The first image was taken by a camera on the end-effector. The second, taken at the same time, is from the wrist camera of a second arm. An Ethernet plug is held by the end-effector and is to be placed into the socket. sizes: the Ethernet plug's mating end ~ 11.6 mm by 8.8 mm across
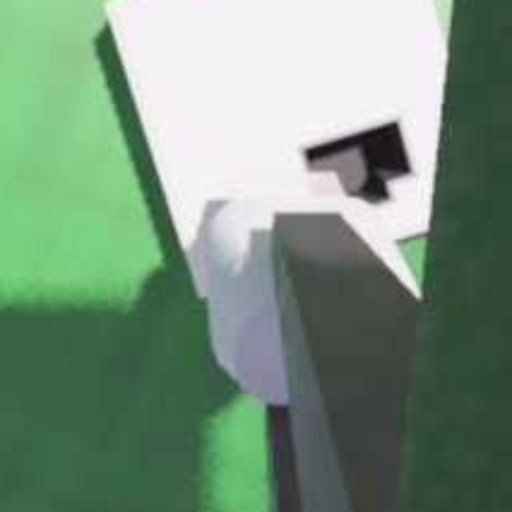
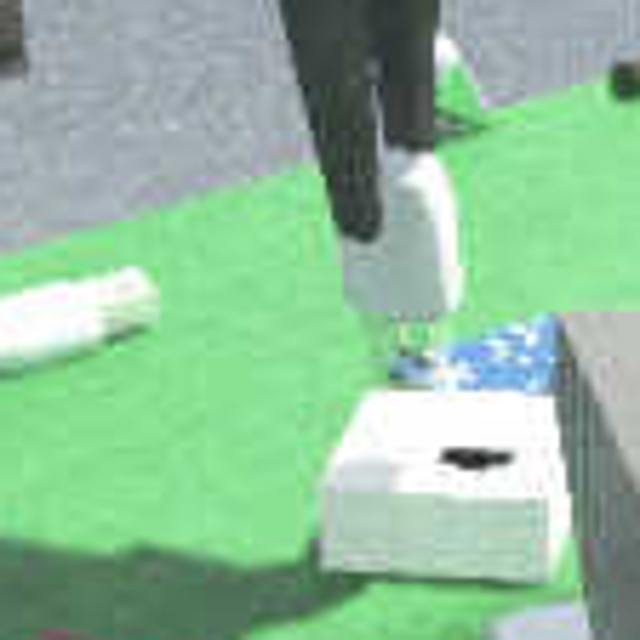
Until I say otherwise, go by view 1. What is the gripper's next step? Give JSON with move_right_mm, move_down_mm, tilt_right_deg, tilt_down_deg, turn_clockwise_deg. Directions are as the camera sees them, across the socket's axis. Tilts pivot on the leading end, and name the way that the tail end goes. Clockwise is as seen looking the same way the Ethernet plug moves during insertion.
{"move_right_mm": 9.7, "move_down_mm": -3.0, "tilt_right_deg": -3, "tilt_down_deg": -11, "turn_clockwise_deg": -18}
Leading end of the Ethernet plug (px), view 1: (281, 200)
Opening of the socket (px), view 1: (357, 161)
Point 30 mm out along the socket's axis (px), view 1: (390, 196)
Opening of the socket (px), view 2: (476, 457)
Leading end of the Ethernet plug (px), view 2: (410, 381)
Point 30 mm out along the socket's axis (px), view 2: (470, 279)
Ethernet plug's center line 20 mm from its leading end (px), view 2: (399, 272)
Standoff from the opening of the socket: 12.7 mm
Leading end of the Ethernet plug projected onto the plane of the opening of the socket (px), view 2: (413, 454)
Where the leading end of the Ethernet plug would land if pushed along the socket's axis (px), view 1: (277, 185)
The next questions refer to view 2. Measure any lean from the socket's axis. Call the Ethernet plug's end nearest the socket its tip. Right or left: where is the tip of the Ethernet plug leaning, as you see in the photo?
right
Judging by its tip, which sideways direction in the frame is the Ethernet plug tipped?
Right
